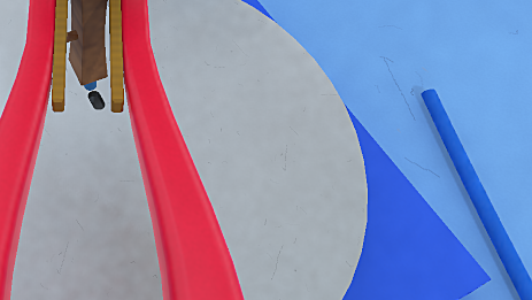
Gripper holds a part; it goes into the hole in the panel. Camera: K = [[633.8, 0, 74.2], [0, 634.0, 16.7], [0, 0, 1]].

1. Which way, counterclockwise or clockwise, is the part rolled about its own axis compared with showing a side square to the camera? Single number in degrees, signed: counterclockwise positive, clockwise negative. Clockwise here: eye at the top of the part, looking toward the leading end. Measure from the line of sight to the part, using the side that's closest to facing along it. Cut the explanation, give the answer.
22.6
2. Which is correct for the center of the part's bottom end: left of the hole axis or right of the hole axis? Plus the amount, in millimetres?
2 mm left
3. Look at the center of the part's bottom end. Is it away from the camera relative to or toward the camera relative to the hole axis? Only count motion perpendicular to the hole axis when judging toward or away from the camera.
toward
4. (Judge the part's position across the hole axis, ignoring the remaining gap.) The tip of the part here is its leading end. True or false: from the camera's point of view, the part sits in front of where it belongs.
True
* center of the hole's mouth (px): (96, 100)
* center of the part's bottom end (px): (87, 80)
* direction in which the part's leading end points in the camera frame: [0.01, 0.64, 0.77]
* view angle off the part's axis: 33.9°
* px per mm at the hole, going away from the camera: 2.9
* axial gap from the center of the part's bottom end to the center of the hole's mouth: 26 mm
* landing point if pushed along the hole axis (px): (87, 131)
